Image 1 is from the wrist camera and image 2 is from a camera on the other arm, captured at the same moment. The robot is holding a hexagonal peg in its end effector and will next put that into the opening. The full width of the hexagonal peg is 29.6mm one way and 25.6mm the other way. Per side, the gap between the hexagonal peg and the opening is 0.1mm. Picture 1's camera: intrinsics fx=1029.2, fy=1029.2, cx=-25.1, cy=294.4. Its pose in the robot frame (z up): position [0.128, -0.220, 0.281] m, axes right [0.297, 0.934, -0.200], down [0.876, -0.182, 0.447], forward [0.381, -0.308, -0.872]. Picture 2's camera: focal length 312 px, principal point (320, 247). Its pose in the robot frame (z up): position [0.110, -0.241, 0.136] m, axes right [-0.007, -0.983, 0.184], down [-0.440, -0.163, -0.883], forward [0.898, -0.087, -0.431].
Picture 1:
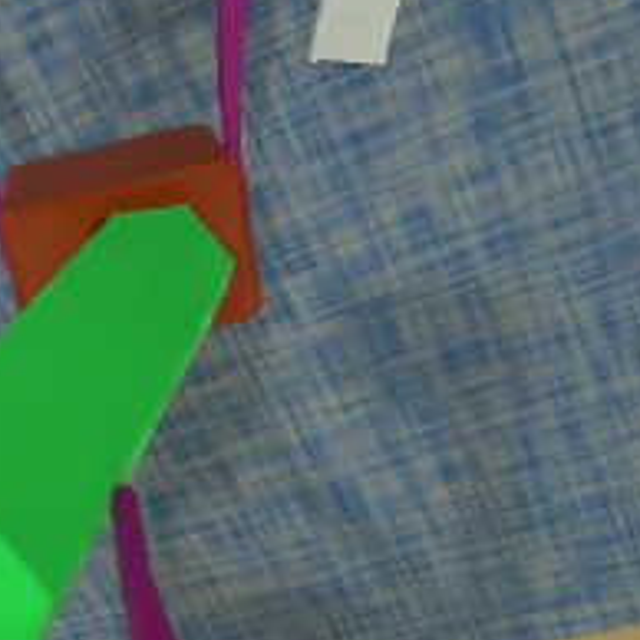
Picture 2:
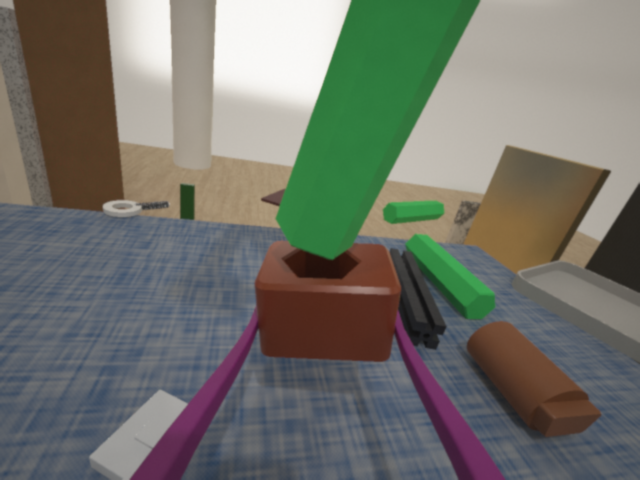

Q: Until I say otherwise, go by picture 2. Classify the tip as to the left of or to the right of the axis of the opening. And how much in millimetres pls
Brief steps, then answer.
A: Tip at (313, 235), opening at (321, 259)
Gap along the axis ≈ 12.7 mm
Pushed straight in, it lands at (312, 265)
Its miss has a component of 8.4 px to the left
Scale that way ≈ 2.57 px/mm
Offset = 8.4 / 2.57 = 3.3 mm
So: 3.3 mm left

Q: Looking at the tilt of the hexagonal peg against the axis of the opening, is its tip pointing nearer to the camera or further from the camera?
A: further

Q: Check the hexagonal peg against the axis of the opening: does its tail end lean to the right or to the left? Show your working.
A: Tip at (313, 235)
50 mm back along its center line: (374, 93)
If it were straight, that would be at (314, 79)
The difference has a component of 60.1 px to the right
At about 3.48 px/mm, that's 60.1 / 3.48 = 17.3 mm
Its tail end leans asin(17.3 / 50) = 20° that way, so its tip points to the left
So: right

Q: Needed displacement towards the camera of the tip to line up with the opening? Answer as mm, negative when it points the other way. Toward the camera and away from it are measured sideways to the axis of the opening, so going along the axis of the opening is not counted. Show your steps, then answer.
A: Picture 2: tip at (313, 235), opening at (321, 259)
Picture 1: tip at (163, 267), opening at (146, 270)
Let g be the gap along the axis, d the offset away from picture 2's camera, and s the offset to the right in picture 2
s ≈ -3.3 mm
In picture 2 it looks 8.7 mm out along the axis: 0.88 g + 0.48 d + 0.01 s = 8.7
In picture 1 it looks 0.5 mm out along the axis: 0.4 g + 0.92 d - 0.02 s = 0.5
Solving: g = 12.7 mm, d = -5.0 mm
So: -5.0

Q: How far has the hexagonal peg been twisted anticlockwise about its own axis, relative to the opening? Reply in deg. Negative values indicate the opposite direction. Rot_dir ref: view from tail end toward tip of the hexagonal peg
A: 1

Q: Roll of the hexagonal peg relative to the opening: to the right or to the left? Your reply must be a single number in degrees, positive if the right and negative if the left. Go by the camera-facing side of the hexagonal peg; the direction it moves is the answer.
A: 1

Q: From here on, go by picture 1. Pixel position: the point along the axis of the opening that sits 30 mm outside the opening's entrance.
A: (163, 330)

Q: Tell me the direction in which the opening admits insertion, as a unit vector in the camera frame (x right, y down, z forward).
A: [0.04, -0.40, 0.91]

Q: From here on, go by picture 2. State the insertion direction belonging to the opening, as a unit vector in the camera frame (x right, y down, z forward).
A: [-0.02, 0.89, 0.45]

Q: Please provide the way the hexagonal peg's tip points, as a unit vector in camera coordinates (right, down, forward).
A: [-0.36, 0.78, 0.51]

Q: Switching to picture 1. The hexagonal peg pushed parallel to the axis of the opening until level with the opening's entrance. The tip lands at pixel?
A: (156, 245)

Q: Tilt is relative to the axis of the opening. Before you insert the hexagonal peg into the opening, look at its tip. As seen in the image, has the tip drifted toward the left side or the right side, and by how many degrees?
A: The right side, 20 degrees

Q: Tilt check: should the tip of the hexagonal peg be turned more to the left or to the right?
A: left
